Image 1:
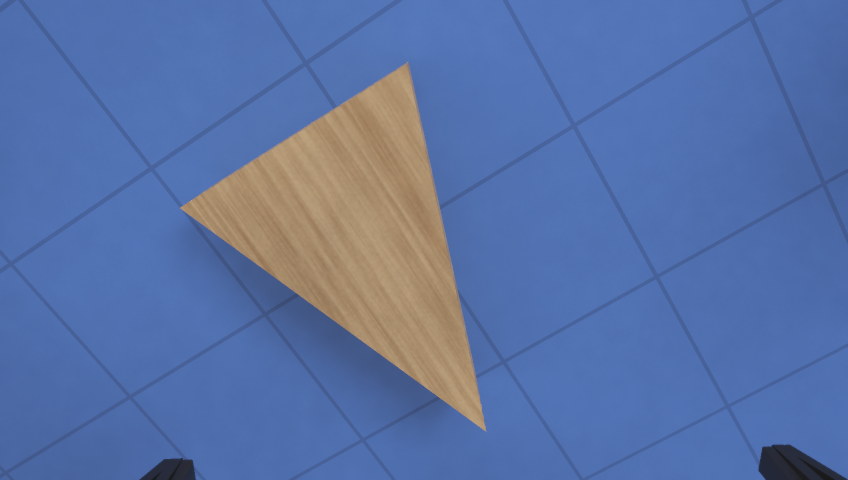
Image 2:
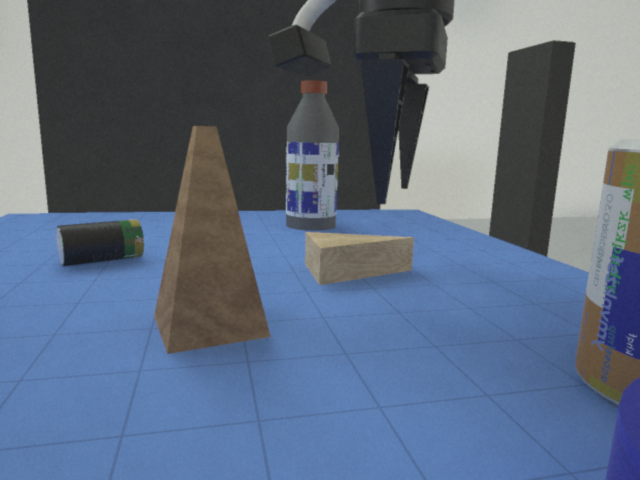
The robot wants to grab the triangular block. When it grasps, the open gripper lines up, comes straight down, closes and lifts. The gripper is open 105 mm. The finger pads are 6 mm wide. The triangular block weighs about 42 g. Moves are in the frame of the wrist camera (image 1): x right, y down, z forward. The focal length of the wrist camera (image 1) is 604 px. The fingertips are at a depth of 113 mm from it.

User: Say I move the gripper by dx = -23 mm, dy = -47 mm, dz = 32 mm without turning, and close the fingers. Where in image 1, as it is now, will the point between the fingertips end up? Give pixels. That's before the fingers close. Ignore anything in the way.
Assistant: [369, 218]

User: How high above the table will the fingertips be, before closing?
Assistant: 18 mm

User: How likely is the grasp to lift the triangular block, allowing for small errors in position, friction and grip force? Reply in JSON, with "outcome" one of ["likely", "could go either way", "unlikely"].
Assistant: {"outcome": "likely"}

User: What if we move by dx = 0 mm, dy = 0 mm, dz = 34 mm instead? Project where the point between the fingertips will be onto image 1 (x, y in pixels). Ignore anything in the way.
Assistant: [465, 412]

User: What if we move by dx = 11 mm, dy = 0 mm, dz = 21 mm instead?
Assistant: [518, 429]
